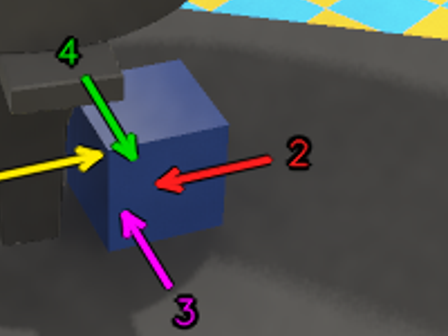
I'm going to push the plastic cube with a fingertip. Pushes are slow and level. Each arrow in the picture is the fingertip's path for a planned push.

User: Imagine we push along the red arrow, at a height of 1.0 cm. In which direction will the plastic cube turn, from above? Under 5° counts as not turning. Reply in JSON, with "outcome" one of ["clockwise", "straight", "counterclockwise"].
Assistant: {"outcome": "clockwise"}
